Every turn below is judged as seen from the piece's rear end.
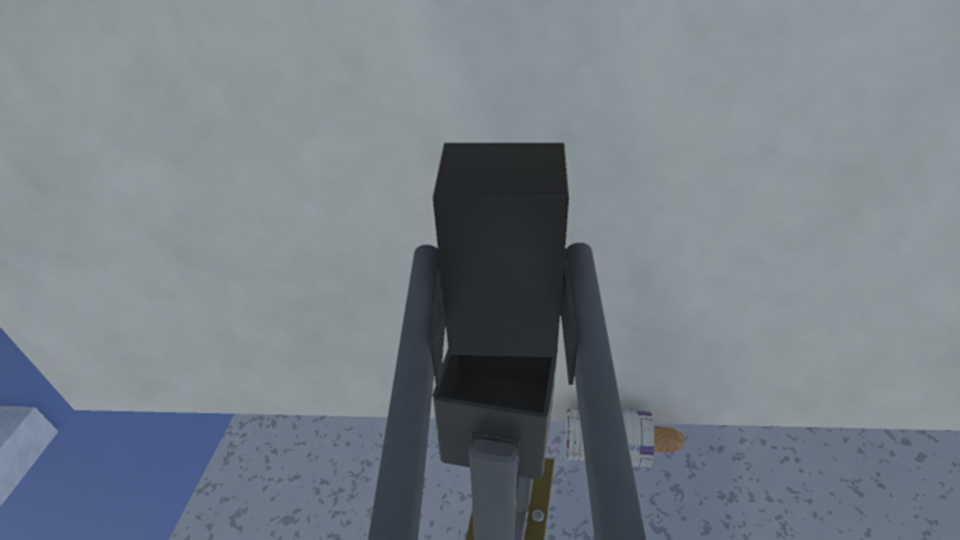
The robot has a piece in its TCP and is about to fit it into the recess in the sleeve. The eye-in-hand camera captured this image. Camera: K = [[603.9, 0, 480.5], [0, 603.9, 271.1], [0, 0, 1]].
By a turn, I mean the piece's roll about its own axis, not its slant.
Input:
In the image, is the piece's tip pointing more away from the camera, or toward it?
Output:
Away

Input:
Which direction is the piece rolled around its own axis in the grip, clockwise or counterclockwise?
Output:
Clockwise
